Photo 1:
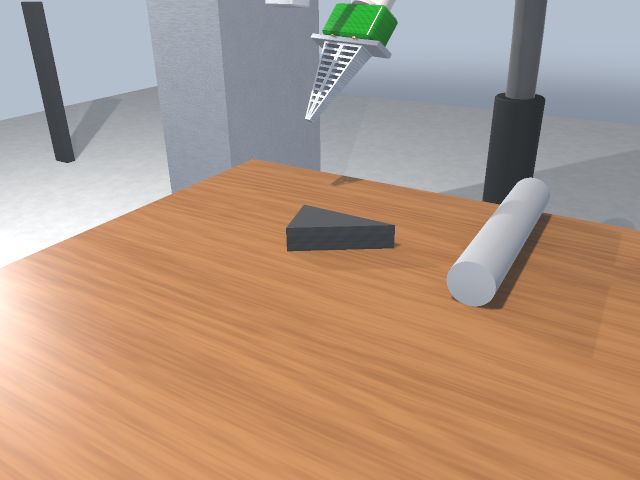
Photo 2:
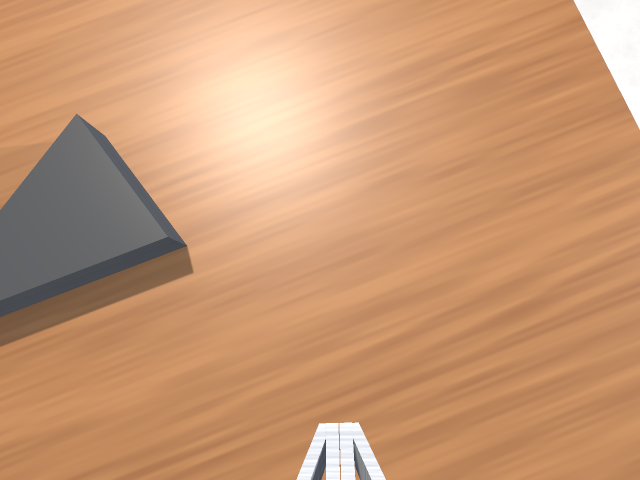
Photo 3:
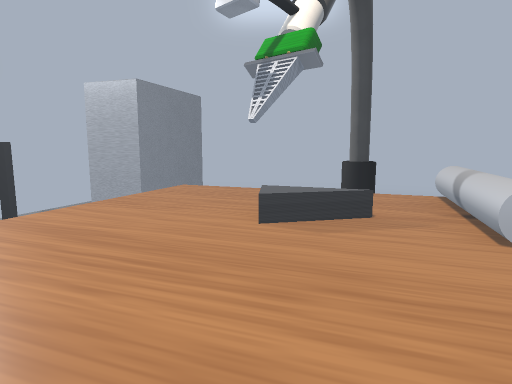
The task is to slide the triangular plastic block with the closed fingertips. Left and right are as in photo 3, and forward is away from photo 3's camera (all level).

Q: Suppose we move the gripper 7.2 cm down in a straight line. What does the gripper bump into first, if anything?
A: Nothing
